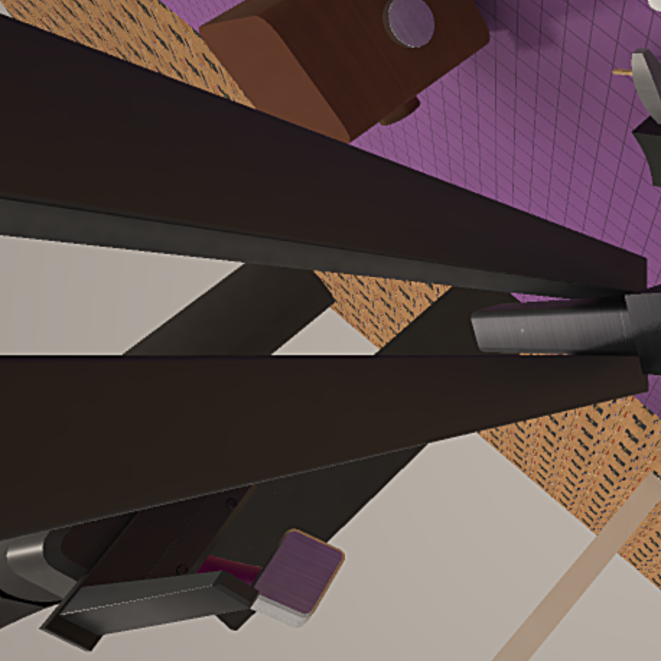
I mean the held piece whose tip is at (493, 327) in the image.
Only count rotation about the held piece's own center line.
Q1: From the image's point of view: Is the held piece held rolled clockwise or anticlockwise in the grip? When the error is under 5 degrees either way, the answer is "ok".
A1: anticlockwise

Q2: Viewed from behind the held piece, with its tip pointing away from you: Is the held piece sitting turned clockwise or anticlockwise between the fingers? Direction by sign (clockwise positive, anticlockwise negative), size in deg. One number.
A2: -16

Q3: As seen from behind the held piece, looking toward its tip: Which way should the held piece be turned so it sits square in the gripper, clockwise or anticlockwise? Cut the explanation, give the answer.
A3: clockwise
